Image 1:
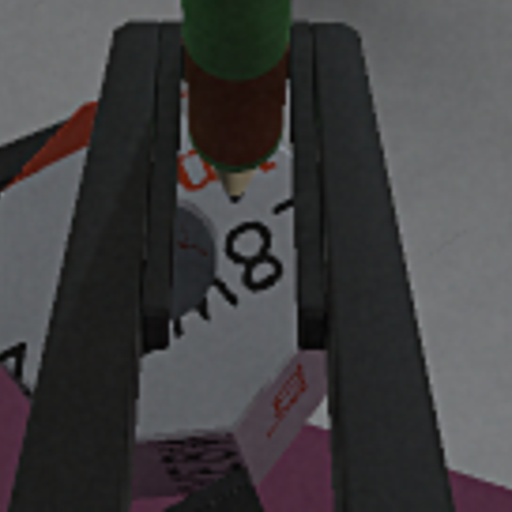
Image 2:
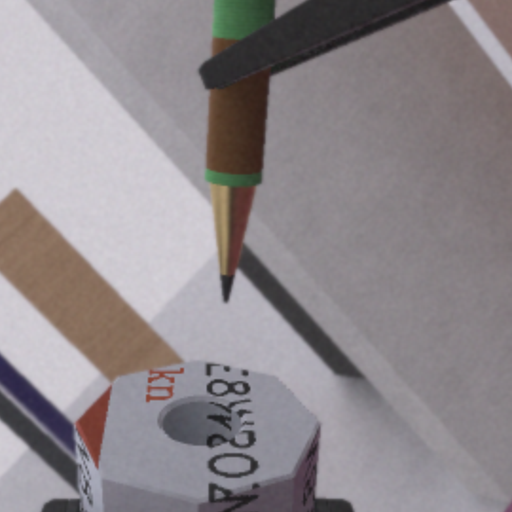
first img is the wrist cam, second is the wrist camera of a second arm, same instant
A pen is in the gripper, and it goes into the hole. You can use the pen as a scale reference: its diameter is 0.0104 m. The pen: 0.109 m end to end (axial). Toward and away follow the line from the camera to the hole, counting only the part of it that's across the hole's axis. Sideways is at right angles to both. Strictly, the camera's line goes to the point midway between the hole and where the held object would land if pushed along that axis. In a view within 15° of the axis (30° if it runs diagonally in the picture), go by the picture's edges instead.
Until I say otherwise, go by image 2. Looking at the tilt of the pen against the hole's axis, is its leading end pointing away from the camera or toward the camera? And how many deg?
toward, 5°
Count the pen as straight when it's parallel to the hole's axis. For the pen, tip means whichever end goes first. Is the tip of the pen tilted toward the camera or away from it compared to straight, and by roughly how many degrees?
Toward the camera, 5°
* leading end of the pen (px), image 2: [225, 302]
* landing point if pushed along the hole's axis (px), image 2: [224, 388]
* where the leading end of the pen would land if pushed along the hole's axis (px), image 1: [249, 251]
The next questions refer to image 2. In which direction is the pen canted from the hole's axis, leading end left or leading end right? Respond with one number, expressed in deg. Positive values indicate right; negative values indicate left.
-3
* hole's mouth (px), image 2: [201, 419]
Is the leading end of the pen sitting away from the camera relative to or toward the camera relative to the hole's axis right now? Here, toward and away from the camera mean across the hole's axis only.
away
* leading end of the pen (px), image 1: [234, 199]
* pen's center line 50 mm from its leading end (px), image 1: [236, 21]
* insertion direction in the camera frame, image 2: [0.00, 0.90, 0.44]
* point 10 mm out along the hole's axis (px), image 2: [201, 374]
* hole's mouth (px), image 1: [157, 260]
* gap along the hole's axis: 19.5 mm
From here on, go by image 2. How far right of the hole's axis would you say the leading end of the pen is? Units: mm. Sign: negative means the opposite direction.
4.4
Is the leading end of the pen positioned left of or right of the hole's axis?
right
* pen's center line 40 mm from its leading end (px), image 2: [239, 87]
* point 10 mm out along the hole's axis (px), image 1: [147, 234]
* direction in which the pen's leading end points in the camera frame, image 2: [-0.05, 0.93, 0.36]
